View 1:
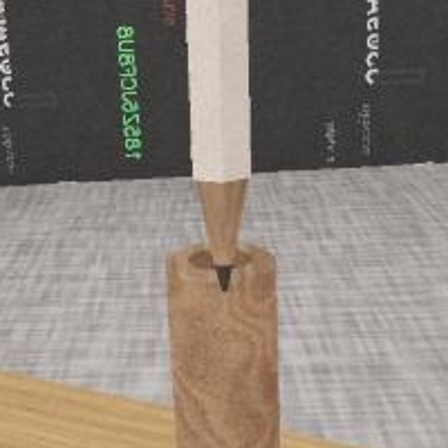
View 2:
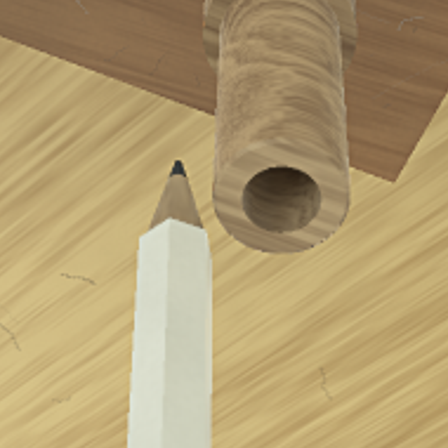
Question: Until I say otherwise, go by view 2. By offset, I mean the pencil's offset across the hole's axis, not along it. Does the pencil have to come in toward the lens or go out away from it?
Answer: out
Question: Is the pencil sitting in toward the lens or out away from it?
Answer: in
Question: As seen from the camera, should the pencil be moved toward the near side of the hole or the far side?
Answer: far
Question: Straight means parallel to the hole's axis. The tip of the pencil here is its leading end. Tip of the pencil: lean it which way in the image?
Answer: Right
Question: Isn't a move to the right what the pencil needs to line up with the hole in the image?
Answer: Yes
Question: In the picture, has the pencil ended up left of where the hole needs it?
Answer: Yes
